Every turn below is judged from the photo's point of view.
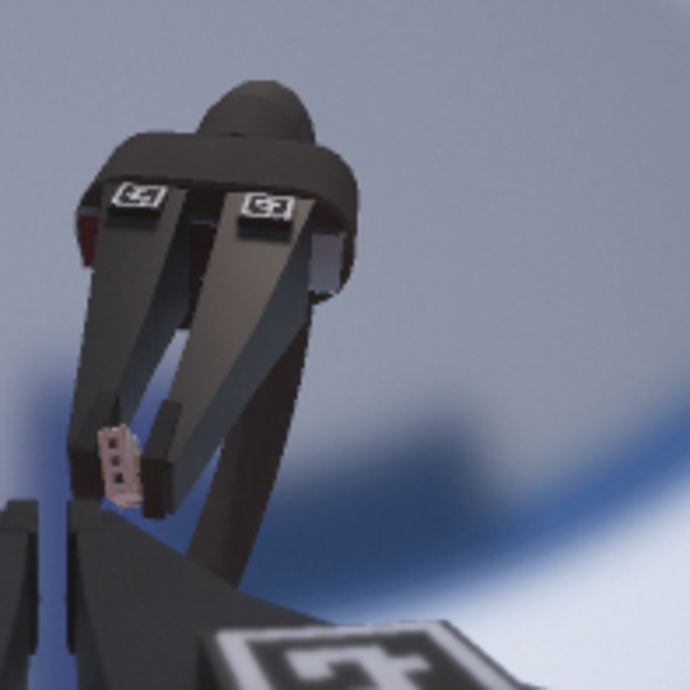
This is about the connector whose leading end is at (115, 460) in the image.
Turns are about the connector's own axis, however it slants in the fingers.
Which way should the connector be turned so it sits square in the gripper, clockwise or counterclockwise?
Clockwise
